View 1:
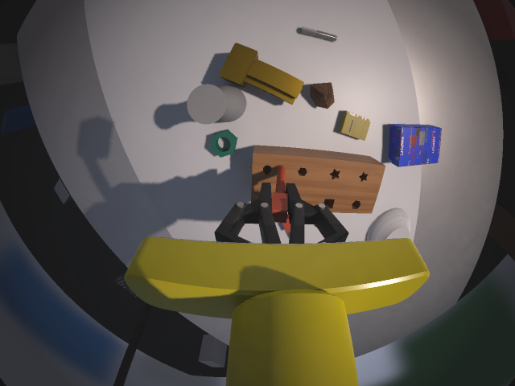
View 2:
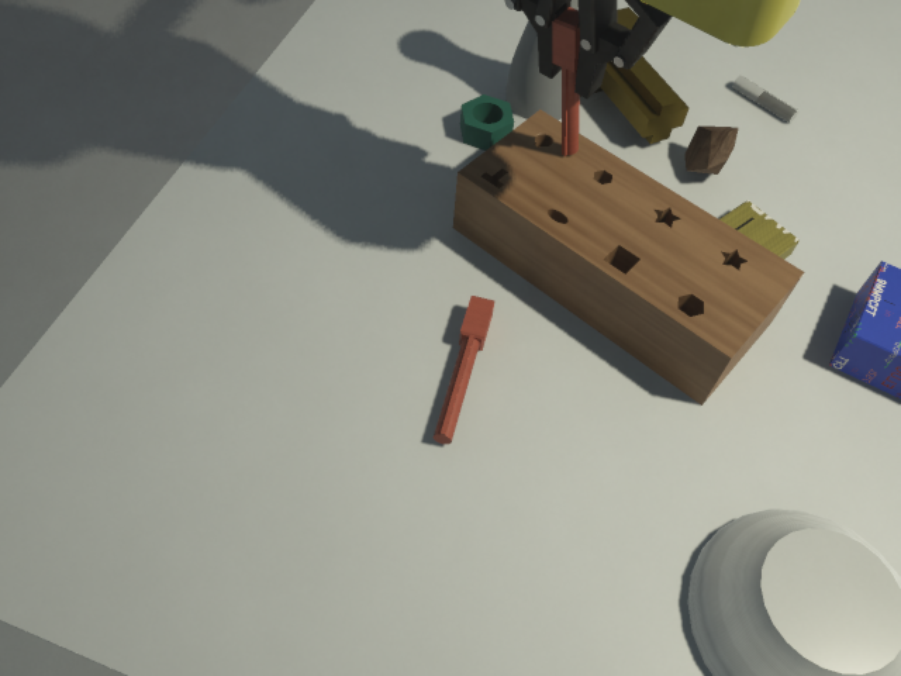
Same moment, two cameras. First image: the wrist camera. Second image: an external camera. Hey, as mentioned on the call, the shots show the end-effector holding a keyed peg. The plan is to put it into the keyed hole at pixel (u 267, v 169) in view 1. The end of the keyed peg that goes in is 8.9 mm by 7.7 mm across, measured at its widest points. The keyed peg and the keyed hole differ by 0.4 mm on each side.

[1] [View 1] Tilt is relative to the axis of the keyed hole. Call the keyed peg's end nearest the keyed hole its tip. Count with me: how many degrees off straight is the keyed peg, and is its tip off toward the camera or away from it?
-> 6 degrees, toward the camera.
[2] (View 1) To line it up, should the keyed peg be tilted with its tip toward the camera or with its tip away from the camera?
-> Tilt it 6° with its tip away from the camera.
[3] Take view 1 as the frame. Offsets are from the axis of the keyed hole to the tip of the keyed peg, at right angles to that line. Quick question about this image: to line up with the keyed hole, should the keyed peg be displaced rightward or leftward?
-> It should be displaced leftward.
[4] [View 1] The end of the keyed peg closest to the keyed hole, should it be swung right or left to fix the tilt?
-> It should be swung left.
